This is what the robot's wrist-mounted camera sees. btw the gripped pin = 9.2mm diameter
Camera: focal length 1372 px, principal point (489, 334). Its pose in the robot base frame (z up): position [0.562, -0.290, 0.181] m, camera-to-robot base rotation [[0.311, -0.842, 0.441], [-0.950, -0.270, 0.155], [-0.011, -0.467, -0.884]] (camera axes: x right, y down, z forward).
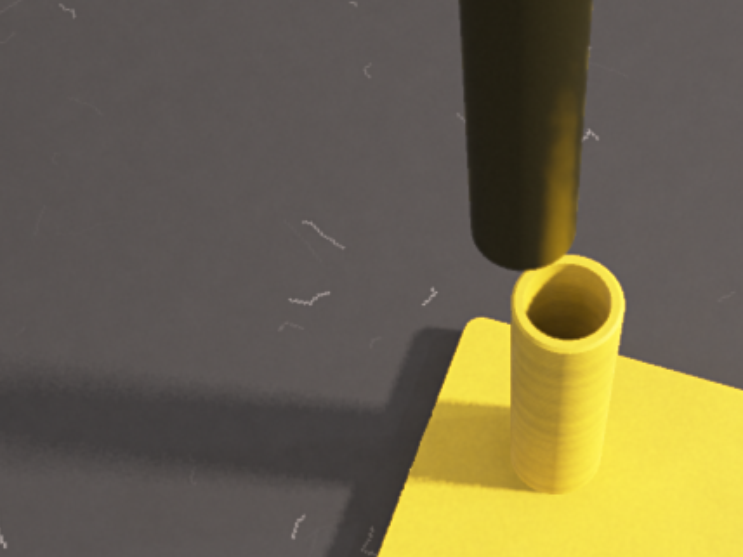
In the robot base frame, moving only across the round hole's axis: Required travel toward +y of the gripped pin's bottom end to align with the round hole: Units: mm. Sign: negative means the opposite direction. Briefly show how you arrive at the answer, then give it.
Move to the right ≈ 4.7 mm, along [0.25, -0.97, 0.00]
Move away from the viewer ≈ 11.1 mm, along [0.97, 0.25, 0.00]
y: 4.7 × -0.97 + 11.1 × 0.25 = -1.8 mm
Answer: -1.8

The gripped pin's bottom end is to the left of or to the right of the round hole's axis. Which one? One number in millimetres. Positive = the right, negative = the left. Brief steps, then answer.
Bottom at (523, 226), round hole at (567, 301)
Gap along the axis ≈ 32.6 mm
Pushed straight in, it lands at (520, 388)
Its miss has a component of 42.7 px to the left
Scale that way ≈ 9.15 px/mm
Offset = 42.7 / 9.15 = 4.7 mm
Answer: -4.7

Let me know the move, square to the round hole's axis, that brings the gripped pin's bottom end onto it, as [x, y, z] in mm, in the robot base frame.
[11.9, -1.8, 0.0]

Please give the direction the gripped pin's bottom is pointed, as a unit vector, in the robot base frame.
[0.00, -0.01, -1.00]

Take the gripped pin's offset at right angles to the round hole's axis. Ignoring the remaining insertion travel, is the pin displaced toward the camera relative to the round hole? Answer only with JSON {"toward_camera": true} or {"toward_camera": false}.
{"toward_camera": true}
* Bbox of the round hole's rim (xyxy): [523, 263, 611, 340]
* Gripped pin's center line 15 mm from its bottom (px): (524, 120)
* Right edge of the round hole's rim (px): (612, 303)
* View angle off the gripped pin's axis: 33°
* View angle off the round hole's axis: 29°
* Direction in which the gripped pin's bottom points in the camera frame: [0.02, 0.47, 0.88]
